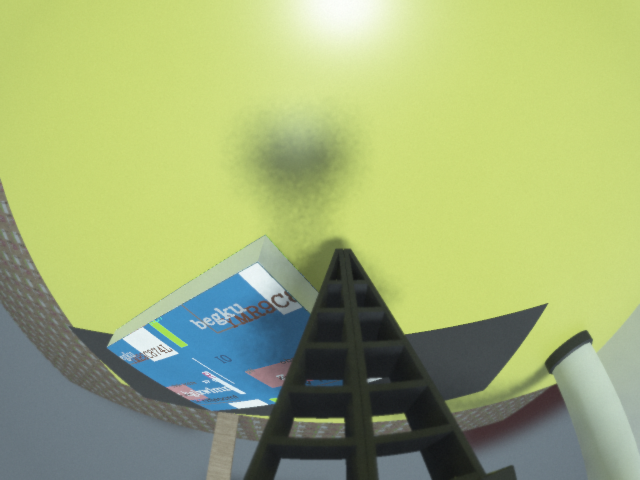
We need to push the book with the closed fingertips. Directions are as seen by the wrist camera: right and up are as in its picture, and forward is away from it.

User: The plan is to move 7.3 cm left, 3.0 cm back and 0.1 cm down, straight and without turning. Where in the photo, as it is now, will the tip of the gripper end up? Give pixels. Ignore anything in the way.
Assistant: [168, 266]

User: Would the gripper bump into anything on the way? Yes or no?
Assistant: No

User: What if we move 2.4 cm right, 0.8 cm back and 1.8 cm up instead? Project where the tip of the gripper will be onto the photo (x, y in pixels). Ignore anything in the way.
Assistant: [396, 223]
